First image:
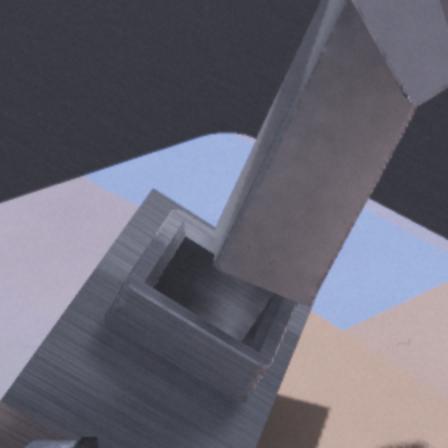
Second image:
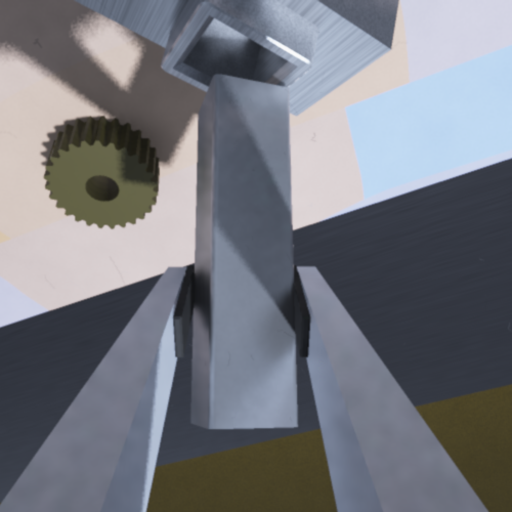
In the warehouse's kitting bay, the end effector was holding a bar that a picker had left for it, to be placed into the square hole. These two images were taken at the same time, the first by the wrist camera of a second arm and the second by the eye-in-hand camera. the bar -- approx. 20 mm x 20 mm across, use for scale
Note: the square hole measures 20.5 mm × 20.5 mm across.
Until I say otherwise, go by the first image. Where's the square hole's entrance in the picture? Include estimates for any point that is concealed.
(220, 284)

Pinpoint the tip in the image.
(262, 264)

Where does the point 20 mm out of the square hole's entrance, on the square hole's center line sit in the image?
(269, 208)

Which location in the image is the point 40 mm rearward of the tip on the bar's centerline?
(355, 79)

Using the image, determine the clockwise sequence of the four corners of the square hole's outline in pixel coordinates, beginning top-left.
(189, 229), (279, 286), (253, 342), (156, 283)

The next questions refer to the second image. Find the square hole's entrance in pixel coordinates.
(232, 67)

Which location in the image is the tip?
(241, 103)

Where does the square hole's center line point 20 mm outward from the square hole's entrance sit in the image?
(215, 137)

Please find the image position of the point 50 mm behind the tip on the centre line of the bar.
(241, 286)

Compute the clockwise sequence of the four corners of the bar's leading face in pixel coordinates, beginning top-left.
(214, 72), (291, 88), (264, 128), (196, 116)

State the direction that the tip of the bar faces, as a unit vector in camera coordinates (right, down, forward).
[0.00, -0.97, 0.23]

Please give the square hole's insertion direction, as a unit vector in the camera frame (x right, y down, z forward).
[0.20, -0.95, 0.22]

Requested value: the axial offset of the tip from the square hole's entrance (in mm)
5 mm

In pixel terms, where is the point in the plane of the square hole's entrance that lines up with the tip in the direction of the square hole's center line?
(245, 88)

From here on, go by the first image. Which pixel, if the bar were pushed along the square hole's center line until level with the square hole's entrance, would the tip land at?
(251, 281)

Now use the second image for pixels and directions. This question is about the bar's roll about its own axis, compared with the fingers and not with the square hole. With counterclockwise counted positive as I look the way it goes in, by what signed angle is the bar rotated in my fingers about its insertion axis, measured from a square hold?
-17.3°

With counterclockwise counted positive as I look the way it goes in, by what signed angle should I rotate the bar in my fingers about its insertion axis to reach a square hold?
17.3°

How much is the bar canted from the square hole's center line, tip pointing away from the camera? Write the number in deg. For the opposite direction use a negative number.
1.9

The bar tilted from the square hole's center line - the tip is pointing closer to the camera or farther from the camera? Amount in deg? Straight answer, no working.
Farther, 1.9°

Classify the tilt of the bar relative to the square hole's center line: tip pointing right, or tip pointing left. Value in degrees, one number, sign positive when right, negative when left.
-11.6

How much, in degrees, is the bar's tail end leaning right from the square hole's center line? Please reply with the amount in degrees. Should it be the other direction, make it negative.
11.6

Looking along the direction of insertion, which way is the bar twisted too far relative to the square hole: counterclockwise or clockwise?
counterclockwise

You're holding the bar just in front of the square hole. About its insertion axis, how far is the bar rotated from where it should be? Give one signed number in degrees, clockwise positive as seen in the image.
-11.1°

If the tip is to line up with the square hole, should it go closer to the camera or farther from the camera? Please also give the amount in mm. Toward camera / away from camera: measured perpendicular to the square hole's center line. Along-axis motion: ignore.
Closer, 7 mm

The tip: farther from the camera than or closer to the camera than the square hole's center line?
Farther

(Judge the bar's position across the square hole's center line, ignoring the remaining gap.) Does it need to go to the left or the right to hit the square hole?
left

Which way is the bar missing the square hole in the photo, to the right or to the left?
It's missing it to the right.
